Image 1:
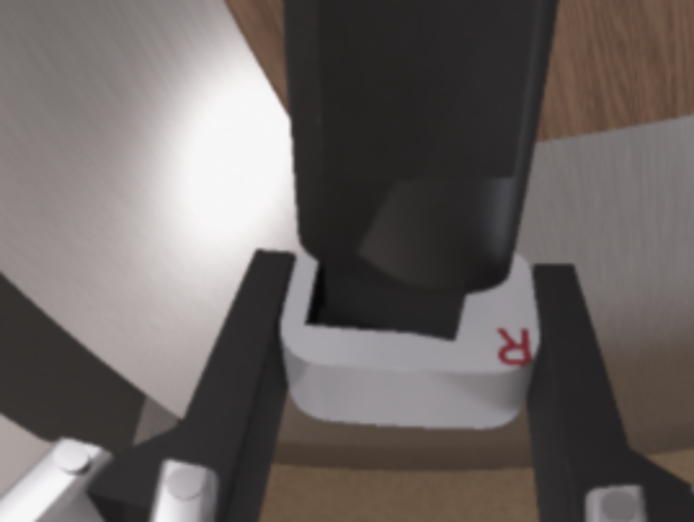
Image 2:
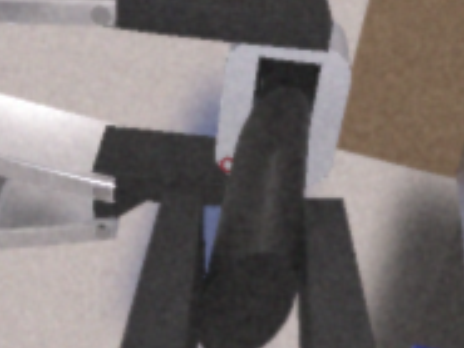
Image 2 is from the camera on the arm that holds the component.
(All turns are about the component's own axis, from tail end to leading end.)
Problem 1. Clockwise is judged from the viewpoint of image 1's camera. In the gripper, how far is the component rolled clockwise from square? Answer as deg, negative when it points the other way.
16
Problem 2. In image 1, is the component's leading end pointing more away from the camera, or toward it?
Away
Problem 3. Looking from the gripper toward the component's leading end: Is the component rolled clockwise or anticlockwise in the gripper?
Clockwise
